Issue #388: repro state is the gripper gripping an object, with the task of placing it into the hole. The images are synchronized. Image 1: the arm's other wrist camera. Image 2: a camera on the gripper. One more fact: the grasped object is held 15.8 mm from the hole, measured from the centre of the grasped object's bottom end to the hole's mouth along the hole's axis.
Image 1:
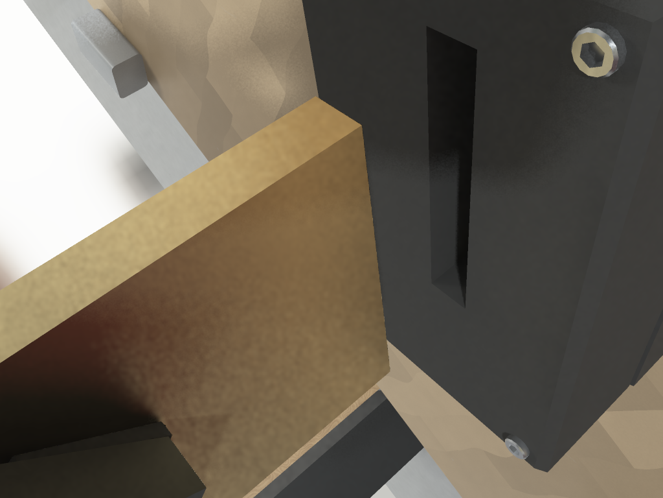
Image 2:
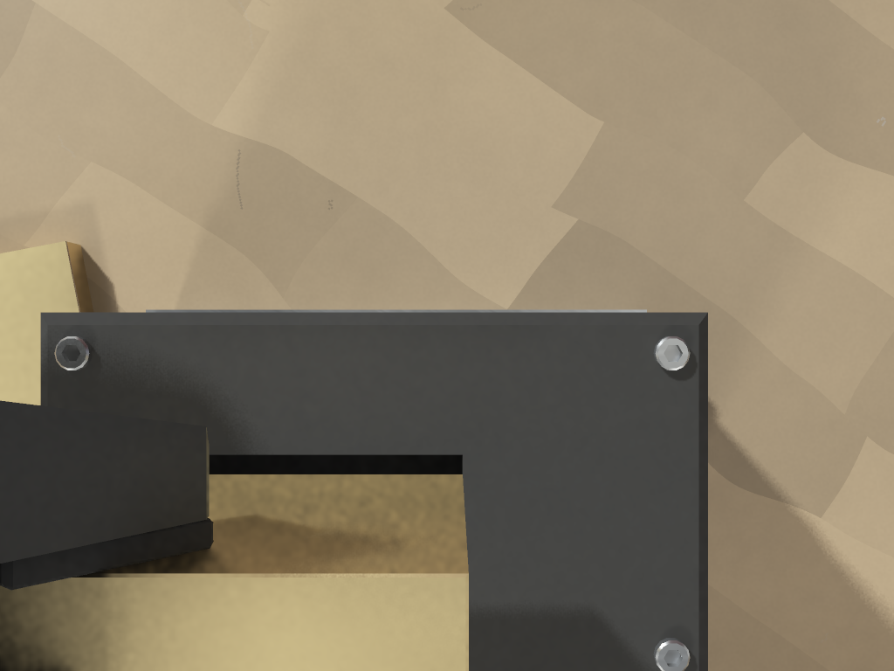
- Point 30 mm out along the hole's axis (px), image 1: (270, 327)
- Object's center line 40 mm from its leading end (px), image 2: (144, 611)
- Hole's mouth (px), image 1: (449, 192)
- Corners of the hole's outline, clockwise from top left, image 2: (118, 454), (462, 454), (462, 509), (118, 509)
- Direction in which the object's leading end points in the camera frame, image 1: [0.75, -0.55, 0.36]
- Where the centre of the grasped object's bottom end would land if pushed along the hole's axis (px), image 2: (290, 482)
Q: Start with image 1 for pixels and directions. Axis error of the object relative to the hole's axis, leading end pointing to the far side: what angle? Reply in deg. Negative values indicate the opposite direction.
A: 0
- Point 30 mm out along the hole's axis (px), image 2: (235, 531)
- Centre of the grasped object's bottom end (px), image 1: (361, 258)
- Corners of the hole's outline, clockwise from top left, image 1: (426, 25), (477, 49), (465, 309), (431, 283)
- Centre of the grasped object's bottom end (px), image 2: (265, 504)
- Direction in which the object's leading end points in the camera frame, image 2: [0.00, 0.00, 1.00]
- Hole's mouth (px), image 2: (290, 482)
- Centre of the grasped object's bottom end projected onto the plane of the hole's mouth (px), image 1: (449, 192)
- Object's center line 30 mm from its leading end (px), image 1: (154, 414)
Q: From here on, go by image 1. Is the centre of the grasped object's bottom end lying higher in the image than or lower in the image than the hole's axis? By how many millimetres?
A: 0.0 mm
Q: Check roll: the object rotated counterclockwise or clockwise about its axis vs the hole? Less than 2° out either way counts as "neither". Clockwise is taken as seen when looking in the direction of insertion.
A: neither
